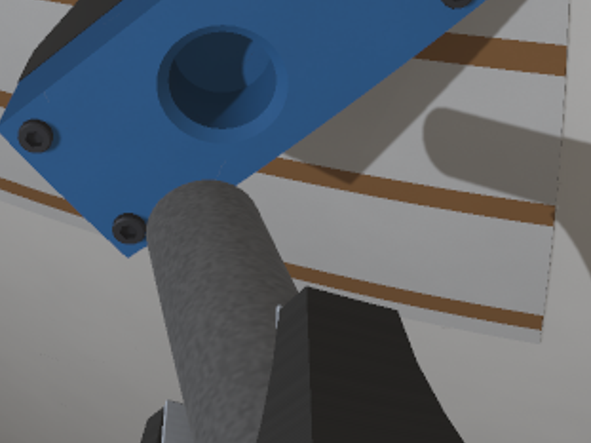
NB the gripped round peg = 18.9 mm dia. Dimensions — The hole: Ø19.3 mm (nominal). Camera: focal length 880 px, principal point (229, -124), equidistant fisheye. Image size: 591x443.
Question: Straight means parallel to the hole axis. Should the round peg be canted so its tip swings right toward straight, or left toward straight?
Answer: Right
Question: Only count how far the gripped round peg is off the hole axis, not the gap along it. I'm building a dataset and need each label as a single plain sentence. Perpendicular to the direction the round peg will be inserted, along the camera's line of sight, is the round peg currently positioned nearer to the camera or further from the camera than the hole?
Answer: It is positioned further from the camera.
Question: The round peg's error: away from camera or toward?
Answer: Away from the camera.
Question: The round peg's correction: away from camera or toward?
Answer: Toward the camera.
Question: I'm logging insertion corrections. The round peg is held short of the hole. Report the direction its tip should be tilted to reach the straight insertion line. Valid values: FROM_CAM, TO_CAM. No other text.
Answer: TO_CAM
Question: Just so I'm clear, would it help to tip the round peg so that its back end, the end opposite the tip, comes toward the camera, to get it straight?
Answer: No
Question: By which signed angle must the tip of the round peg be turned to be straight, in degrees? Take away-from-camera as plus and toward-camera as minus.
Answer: -5°
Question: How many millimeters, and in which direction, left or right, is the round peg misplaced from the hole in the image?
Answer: 2.8 mm, left
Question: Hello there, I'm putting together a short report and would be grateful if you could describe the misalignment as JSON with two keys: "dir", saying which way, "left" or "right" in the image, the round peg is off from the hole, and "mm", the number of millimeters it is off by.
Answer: {"dir": "left", "mm": 2.8}
